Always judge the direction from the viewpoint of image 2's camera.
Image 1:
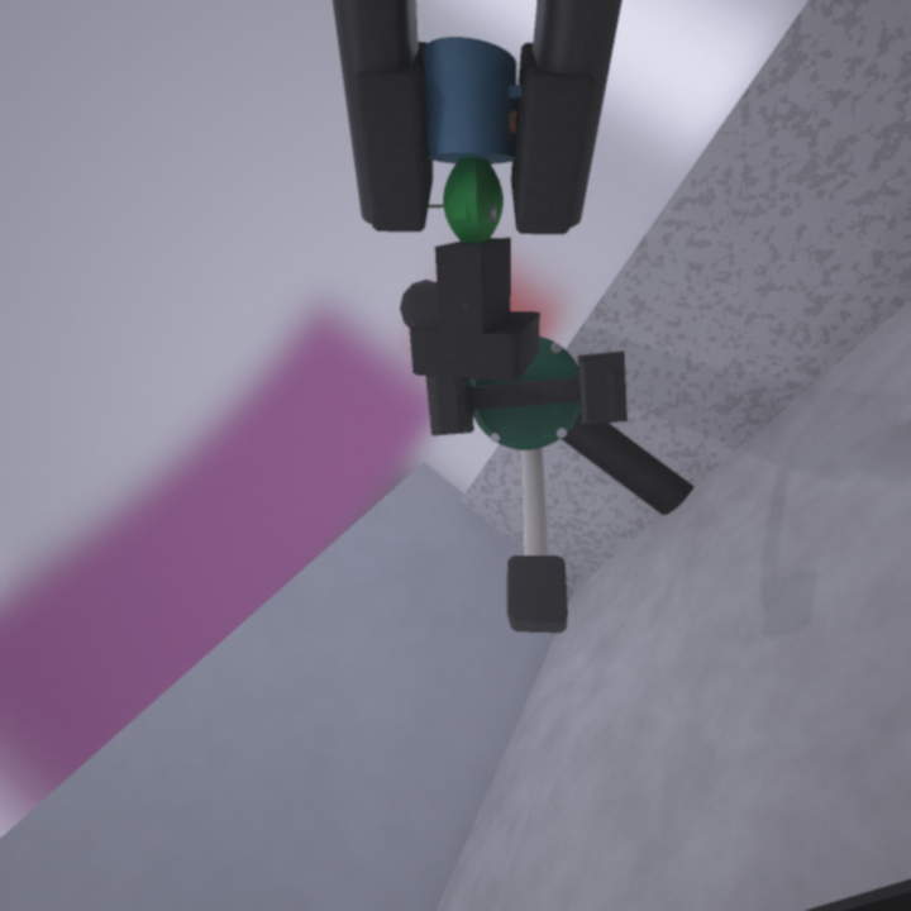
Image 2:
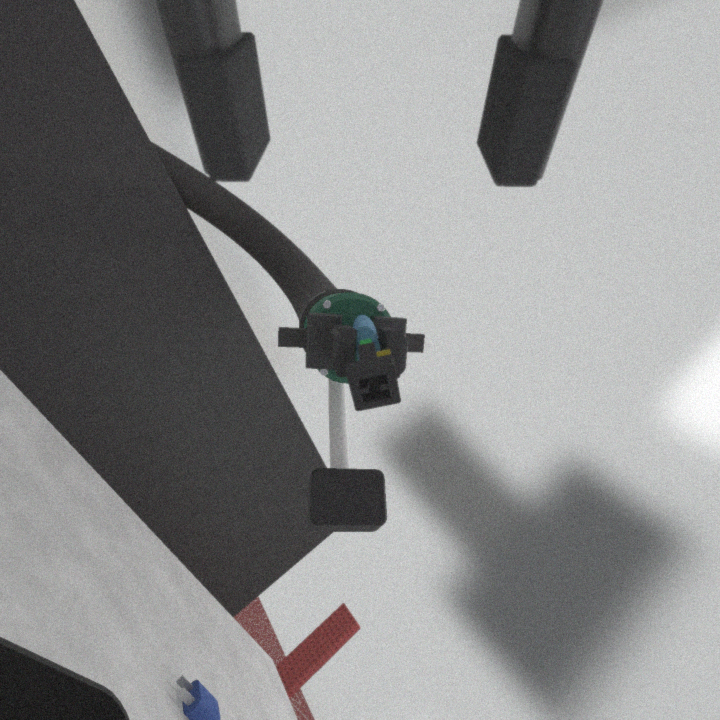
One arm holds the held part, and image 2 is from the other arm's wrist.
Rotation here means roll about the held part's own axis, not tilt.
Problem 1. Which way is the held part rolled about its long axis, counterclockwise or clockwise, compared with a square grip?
counterclockwise
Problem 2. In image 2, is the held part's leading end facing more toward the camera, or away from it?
toward
